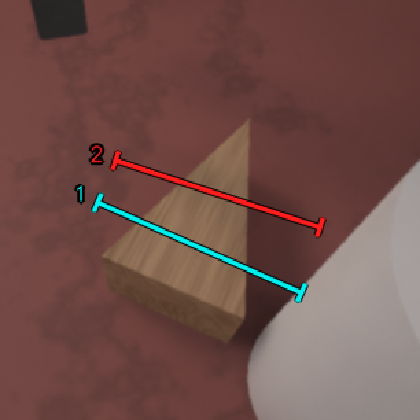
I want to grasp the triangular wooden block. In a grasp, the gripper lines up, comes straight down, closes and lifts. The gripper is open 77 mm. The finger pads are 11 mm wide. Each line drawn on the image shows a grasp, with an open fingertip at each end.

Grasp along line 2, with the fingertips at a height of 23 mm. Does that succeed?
Yes.
